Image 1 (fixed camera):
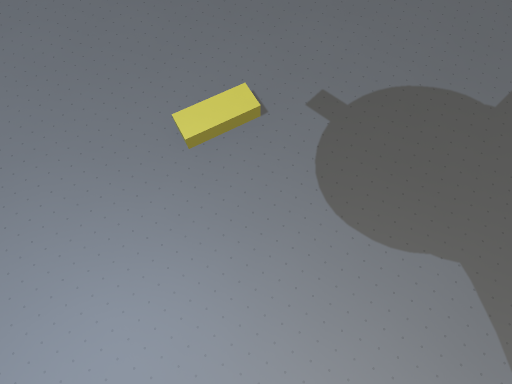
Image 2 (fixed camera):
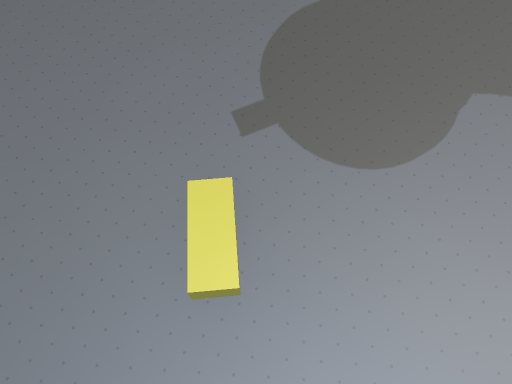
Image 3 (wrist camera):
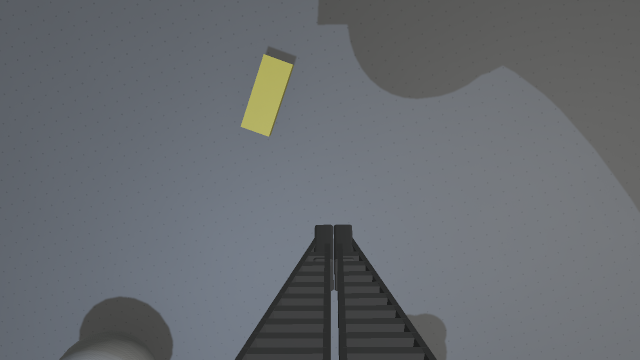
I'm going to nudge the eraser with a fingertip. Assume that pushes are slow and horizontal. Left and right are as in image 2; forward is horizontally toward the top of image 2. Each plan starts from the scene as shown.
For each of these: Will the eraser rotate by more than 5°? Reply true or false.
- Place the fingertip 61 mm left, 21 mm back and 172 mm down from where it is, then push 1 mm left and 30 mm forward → false
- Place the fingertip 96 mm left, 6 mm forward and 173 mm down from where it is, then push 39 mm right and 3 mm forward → true
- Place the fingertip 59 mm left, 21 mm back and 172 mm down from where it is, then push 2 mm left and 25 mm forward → false
